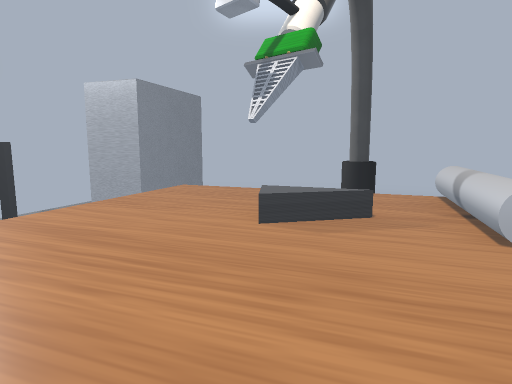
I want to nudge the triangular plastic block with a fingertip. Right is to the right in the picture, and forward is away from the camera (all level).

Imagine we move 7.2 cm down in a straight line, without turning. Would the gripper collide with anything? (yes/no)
no
